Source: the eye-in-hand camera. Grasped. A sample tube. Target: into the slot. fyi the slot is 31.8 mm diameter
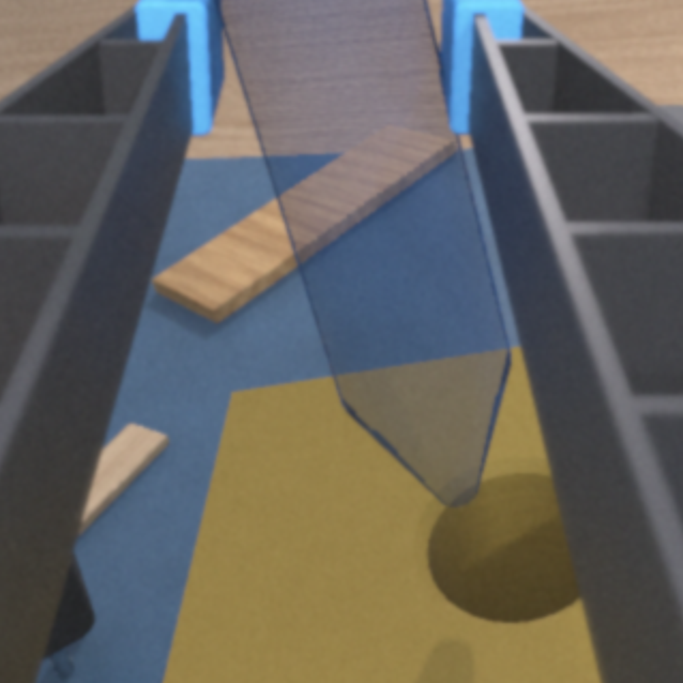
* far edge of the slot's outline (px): (497, 468)
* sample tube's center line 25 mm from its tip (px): (425, 373)
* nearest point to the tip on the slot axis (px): (501, 478)
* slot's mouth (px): (514, 533)
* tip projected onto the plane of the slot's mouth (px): (471, 545)
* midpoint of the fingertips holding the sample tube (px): (332, 23)
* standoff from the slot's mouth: 12 mm
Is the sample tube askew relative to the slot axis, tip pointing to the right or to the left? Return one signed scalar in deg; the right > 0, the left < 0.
+1
